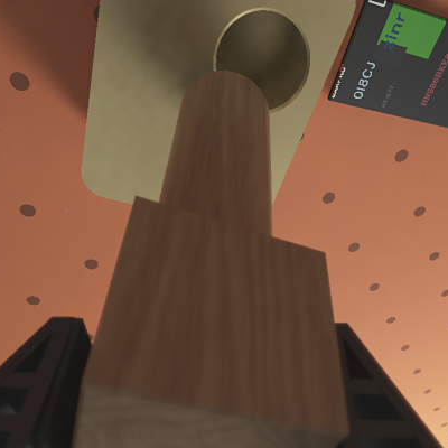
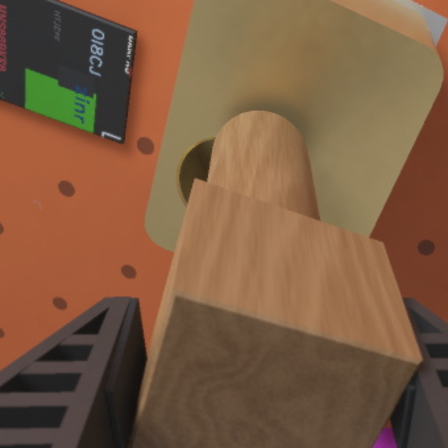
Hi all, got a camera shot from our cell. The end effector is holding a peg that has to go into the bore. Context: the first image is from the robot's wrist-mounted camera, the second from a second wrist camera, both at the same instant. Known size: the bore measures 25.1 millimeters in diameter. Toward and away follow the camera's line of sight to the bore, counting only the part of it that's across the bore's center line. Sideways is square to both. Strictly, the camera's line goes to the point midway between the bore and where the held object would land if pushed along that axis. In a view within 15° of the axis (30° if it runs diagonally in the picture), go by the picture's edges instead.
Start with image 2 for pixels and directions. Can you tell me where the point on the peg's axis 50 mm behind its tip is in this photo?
(261, 244)
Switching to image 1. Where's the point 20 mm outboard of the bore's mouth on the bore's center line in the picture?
(271, 94)
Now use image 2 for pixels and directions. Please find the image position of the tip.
(260, 158)
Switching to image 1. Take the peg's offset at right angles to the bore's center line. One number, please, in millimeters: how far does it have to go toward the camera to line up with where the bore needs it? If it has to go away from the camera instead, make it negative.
+7.7 mm
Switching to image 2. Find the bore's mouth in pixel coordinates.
(225, 186)
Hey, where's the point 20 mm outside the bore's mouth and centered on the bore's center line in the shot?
(213, 219)
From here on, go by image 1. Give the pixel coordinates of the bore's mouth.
(262, 65)
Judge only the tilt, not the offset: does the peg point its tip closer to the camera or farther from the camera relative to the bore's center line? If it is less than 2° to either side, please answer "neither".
neither
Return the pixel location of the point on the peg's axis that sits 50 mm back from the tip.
(214, 226)
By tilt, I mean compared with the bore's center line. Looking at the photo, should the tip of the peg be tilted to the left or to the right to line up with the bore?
To the left.
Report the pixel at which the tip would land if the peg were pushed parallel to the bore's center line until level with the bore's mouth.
(224, 106)
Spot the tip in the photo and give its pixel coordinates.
(225, 114)
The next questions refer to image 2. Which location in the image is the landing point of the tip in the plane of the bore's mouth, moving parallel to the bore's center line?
(263, 150)
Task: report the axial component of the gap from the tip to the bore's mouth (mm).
5.7 mm
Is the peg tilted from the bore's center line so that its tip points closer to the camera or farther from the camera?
Farther
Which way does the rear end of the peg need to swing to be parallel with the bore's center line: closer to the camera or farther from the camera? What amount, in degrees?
Farther, 5°
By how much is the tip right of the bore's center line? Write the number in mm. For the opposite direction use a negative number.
6.6
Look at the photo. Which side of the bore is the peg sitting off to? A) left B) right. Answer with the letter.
B
